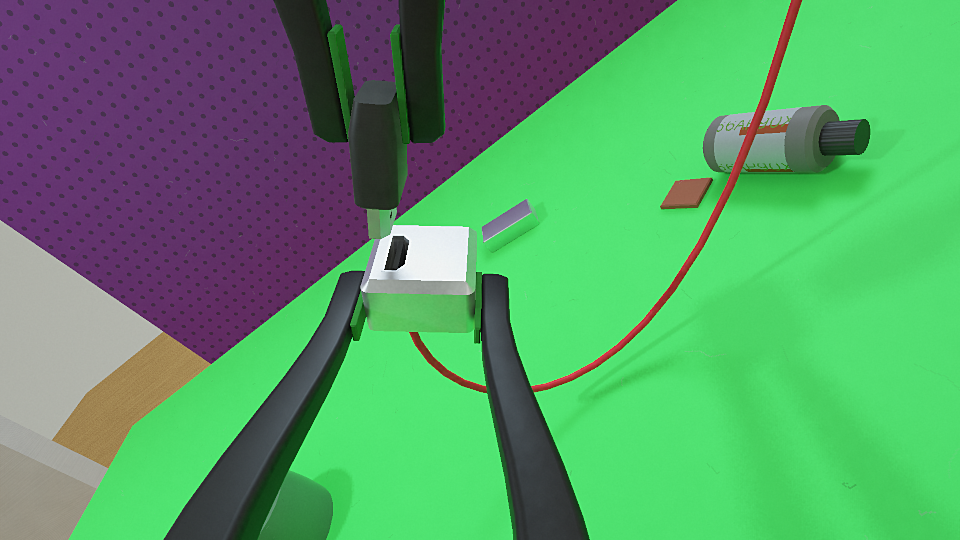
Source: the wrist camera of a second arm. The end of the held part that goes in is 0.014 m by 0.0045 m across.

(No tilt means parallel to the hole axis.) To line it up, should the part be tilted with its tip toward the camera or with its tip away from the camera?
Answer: Tilt it 2° with its tip away from the camera.

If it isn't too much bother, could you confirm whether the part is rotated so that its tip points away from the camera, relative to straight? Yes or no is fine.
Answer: No

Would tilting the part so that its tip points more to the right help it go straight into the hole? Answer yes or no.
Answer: yes

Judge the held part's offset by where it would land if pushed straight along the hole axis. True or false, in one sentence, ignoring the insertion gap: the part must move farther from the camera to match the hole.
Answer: True, it must move farther from the camera.

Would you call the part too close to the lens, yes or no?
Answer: Yes
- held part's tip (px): (384, 223)
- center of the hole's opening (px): (397, 252)
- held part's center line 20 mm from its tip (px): (380, 143)
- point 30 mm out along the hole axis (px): (384, 144)
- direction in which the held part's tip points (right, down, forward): [-0.08, 0.78, 0.61]
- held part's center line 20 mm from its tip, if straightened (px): (373, 145)
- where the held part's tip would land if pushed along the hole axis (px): (389, 260)
